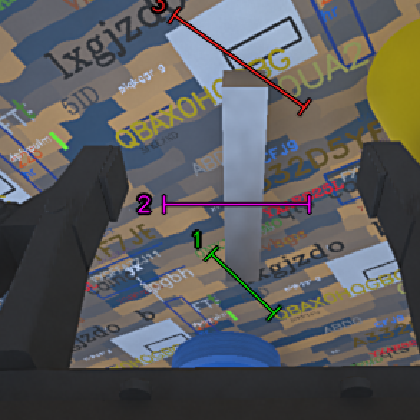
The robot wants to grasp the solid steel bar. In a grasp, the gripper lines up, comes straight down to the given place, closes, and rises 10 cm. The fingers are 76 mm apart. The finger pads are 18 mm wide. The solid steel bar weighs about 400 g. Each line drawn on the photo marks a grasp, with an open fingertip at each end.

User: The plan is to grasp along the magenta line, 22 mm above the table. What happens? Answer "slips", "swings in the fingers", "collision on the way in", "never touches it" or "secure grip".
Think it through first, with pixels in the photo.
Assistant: Open fingertips: (164, 204) and (309, 204)
Way in: clear.
Between the pads: nothing. They close 4 mm short of it.
Answer: never touches it
